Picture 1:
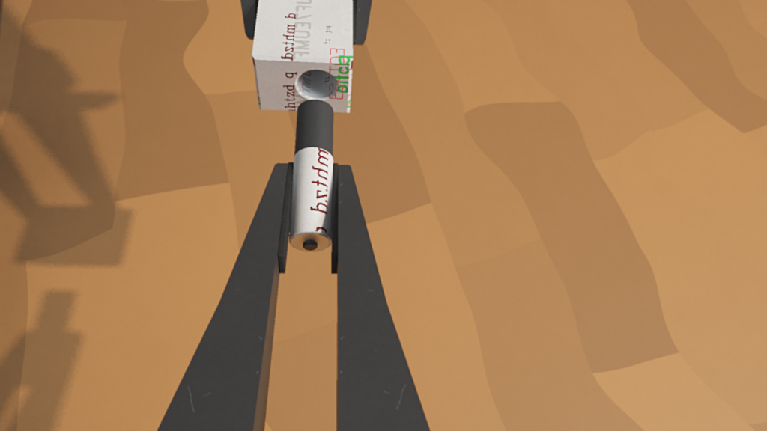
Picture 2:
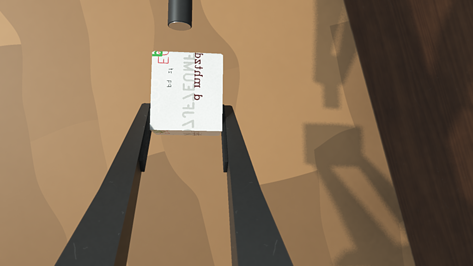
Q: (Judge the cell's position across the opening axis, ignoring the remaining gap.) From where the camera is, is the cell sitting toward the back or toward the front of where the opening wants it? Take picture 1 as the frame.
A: front
